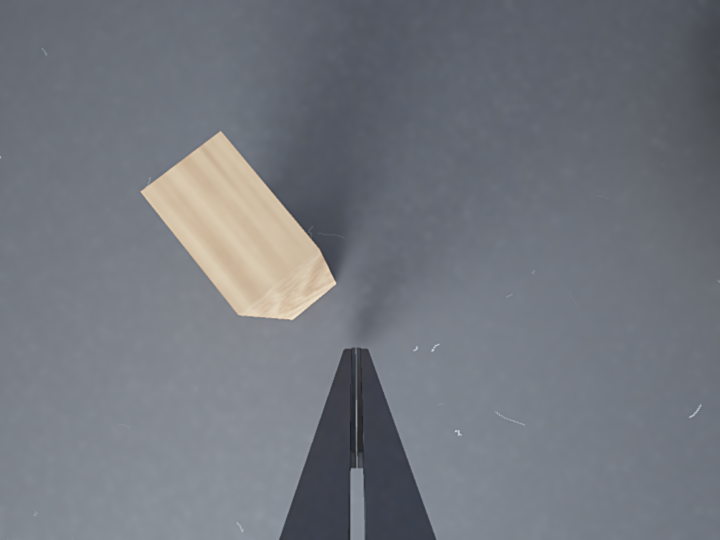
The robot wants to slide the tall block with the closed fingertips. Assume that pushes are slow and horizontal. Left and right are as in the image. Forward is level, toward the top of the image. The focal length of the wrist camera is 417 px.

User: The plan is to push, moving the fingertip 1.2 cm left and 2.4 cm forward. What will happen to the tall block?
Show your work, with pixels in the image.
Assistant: The push goes from (356, 354) to (320, 284).
In the image, it goes mostly up.
The center of mass is at (266, 251). Projected to the push's height, it's at (284, 265).
The push's line passes right of the center of mass.
Pushing up, right of the center of mass, turns it counterclockwise.
Answer: It slides, and turns counterclockwise by about 5° (seen from above).
